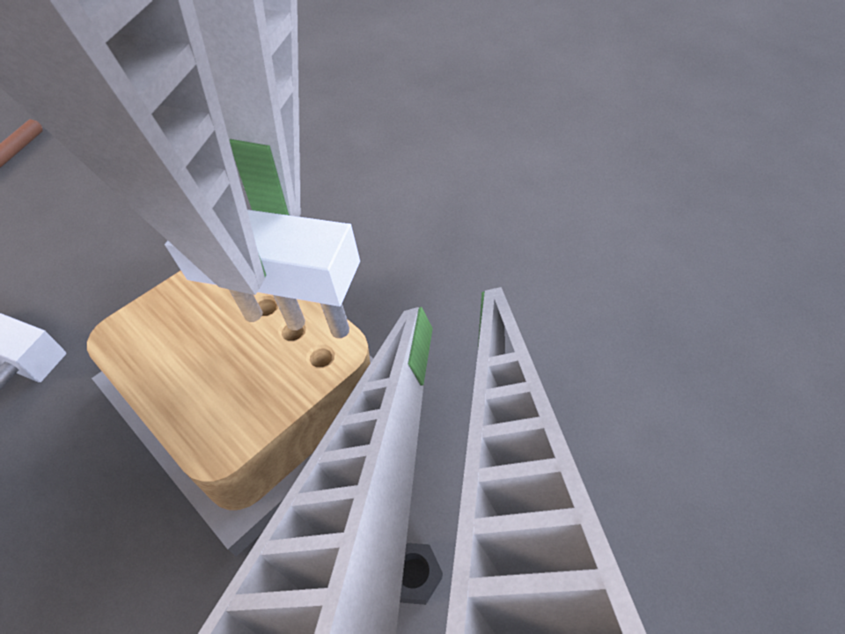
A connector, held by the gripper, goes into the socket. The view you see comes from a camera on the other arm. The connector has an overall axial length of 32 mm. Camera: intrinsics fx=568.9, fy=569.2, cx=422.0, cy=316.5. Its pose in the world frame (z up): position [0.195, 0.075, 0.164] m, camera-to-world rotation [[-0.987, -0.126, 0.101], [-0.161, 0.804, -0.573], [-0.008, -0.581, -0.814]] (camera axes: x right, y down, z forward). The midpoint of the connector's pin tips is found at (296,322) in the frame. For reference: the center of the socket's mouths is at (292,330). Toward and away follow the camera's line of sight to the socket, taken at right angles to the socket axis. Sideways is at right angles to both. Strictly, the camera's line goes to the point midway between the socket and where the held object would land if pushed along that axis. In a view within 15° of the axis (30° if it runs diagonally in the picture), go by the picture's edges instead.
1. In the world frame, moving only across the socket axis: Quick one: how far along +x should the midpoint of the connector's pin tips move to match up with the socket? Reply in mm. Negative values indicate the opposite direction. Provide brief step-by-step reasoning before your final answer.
Move right ≈ -1.6 mm, along [-0.85, -0.52, 0.00]
Move farther from the camera ≈ 5.6 mm, along [0.52, -0.85, 0.00]
x: -1.6 × -0.85 + 5.6 × 0.52 = 4.3 mm
Final answer: 4.3
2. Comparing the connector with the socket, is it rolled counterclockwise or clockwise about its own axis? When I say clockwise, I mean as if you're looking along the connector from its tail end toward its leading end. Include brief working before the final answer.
Across its leading end, its midline runs from (245,313) to (348,332)
Matched to the socket, that would run from (263,294) to (332,353)
So it's rolled about 29° counterclockwise
Final answer: counterclockwise
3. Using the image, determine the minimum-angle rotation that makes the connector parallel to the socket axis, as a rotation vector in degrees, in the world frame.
[0, -4, 0]
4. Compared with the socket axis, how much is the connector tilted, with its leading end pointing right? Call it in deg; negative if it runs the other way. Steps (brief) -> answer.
Leading end at (296,322)
30 mm back along its center line: (259,239)
If it were straight, that would be at (269,240)
The difference has a component of 8.5 px left
At about 4.88 px/mm, that's 8.5 / 4.88 = 1.7 mm
Its tail end leans asin(1.7 / 30) = 3° that way, so its leading end points right
Final answer: 3
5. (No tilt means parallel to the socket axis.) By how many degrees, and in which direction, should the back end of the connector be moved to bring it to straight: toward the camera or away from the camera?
2°, toward the camera
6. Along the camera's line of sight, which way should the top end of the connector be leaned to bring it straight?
Toward the camera
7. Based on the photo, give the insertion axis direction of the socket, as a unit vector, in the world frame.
[0.00, 0.00, -1.00]
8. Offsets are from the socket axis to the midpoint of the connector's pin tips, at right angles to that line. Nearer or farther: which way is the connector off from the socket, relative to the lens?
Nearer
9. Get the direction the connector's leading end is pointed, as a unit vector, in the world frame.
[-0.07, 0.00, -1.00]
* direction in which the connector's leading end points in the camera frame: [0.08, 0.59, 0.80]
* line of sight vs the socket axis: 36 deg
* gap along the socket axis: 10.2 mm
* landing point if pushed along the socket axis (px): (303,344)
